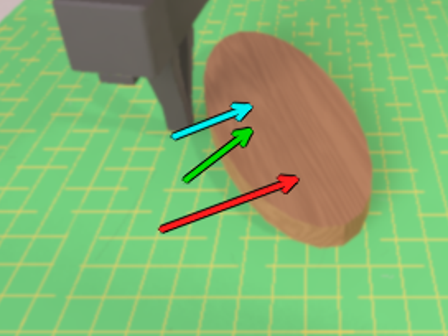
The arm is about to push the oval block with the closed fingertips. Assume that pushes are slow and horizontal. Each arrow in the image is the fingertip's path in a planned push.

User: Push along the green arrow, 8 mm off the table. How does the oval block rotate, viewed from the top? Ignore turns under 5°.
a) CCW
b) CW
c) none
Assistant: c
